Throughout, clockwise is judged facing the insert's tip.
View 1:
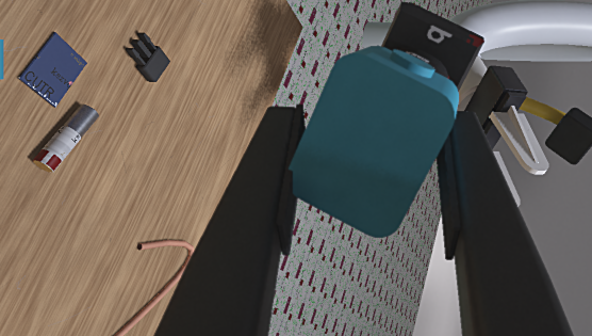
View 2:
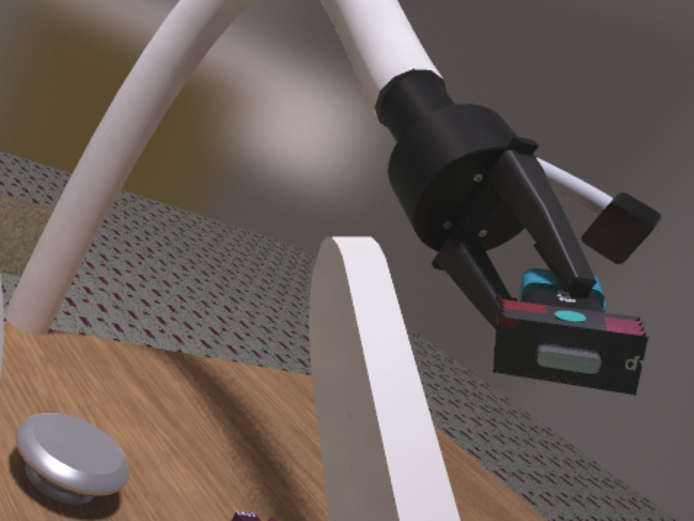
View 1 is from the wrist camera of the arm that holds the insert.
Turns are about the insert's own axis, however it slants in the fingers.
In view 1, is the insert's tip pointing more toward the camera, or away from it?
away

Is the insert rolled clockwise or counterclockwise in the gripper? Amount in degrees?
23° counterclockwise
